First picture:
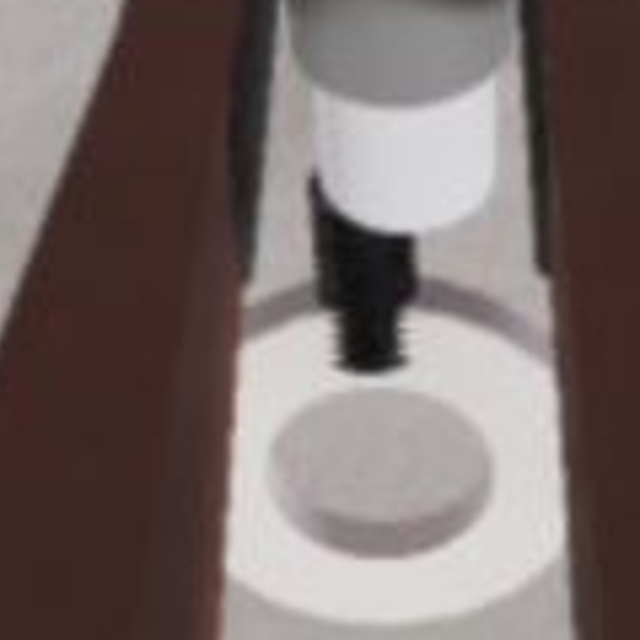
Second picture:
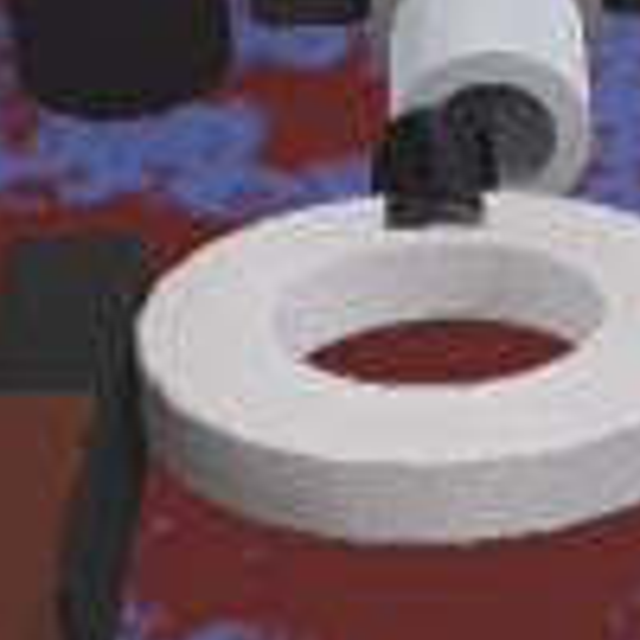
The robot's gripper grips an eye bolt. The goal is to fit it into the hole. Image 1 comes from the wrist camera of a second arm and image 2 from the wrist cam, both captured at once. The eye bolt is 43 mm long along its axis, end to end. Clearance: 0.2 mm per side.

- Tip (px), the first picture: [358, 177]
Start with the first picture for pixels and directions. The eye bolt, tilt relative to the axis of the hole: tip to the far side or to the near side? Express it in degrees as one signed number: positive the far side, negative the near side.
11
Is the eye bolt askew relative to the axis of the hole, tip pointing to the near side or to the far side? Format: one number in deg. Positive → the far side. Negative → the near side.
11
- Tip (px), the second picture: [433, 159]
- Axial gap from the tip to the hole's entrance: 1.3 mm
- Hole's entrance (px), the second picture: [491, 137]
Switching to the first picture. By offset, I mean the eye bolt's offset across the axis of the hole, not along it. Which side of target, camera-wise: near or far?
Far.
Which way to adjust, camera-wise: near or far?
Near.
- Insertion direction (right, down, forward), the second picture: [-0.06, -0.52, 0.85]
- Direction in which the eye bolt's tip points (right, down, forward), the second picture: [-0.07, -0.35, 0.93]
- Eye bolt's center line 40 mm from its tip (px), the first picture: [390, 578]
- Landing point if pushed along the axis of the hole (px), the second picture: [433, 147]
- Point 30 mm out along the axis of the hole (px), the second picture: [502, 440]
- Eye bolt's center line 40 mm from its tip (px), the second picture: [443, 469]
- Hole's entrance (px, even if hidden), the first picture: [408, 169]
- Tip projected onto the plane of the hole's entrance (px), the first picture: [357, 164]
